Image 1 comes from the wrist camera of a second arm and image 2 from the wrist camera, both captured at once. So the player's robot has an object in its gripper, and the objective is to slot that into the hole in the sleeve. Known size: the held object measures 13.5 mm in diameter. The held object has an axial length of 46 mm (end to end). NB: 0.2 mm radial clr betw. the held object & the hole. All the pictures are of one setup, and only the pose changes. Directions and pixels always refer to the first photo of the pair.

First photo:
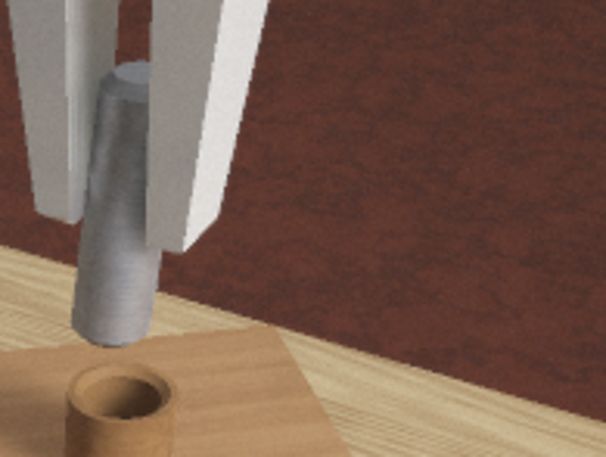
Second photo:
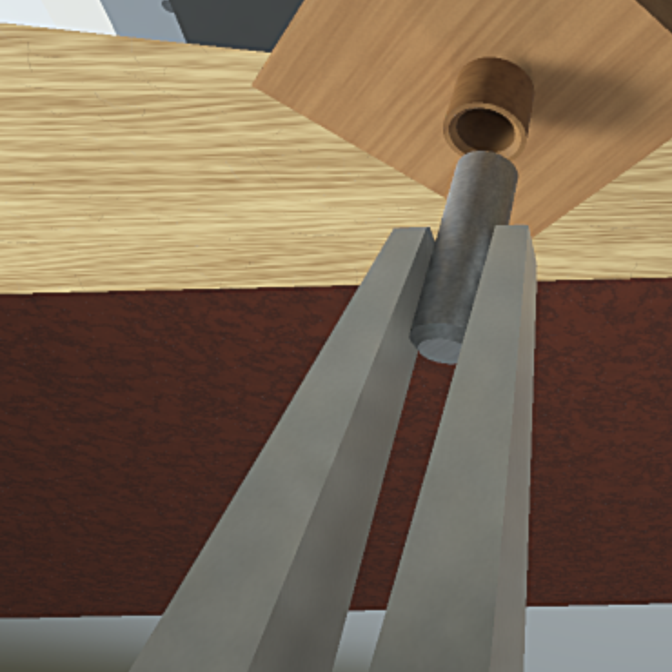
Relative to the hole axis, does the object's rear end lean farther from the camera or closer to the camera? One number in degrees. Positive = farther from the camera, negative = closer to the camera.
+2.0
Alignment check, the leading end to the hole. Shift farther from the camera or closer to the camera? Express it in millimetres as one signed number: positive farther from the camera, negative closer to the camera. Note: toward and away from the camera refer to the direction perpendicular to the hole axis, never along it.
-0.3
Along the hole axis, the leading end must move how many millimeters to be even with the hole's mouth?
11.8 mm

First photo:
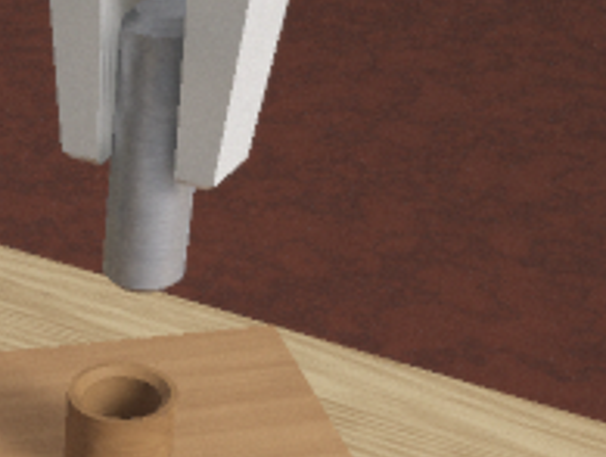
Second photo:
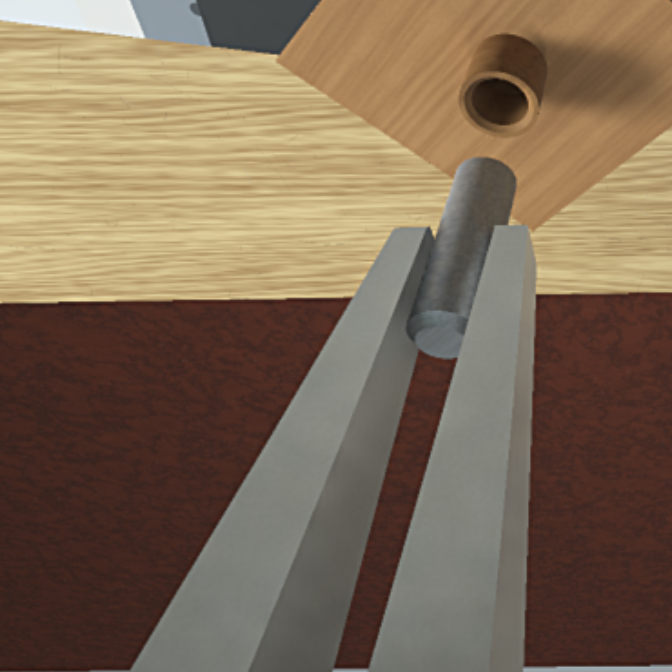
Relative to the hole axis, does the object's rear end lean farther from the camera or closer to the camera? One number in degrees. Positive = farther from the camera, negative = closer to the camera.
+0.3
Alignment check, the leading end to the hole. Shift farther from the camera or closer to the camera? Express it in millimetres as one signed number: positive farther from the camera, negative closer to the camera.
-3.9
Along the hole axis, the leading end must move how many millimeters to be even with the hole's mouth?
20.8 mm

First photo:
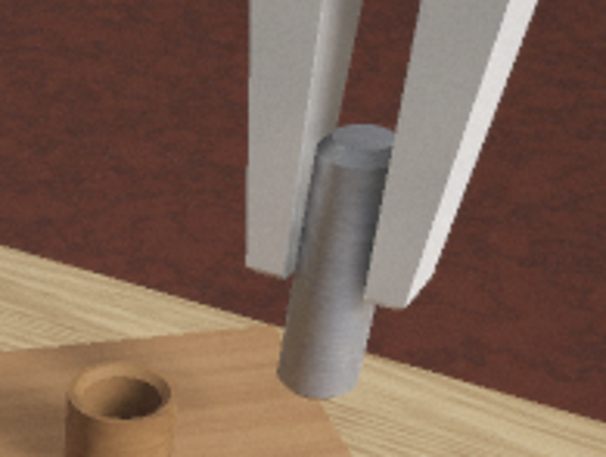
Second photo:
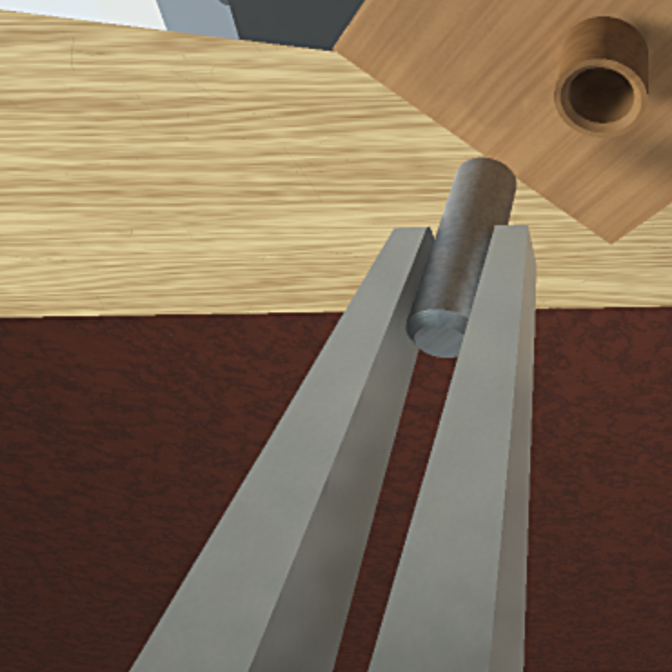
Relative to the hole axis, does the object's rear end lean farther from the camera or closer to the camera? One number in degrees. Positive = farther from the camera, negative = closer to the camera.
0.0
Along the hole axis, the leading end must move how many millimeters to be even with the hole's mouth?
0.1 mm

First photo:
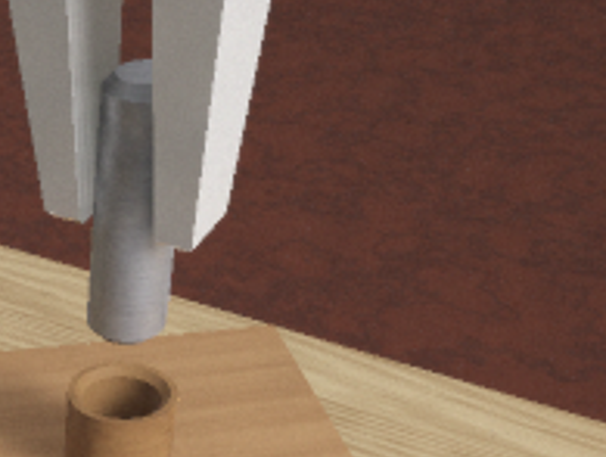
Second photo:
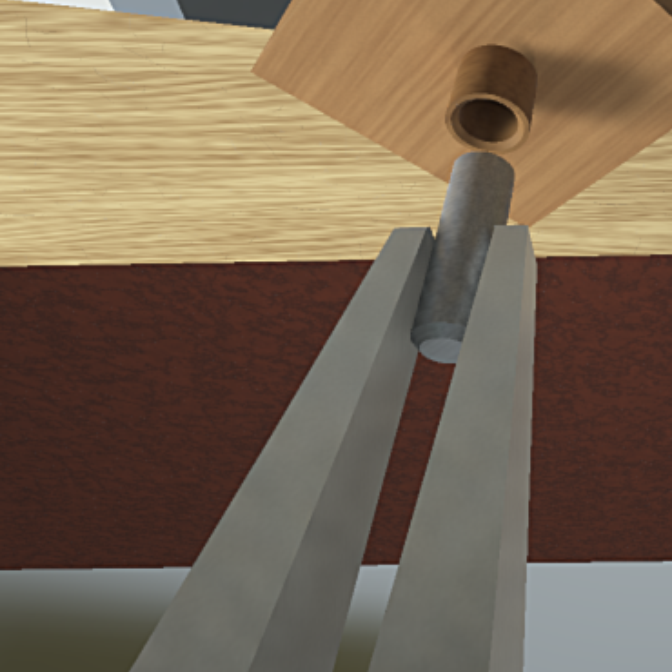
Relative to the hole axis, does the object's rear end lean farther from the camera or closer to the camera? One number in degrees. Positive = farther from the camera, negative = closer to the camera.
0.0
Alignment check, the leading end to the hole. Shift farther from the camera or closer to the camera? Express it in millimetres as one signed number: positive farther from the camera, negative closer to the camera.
-1.7
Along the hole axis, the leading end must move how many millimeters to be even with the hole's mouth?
11.9 mm
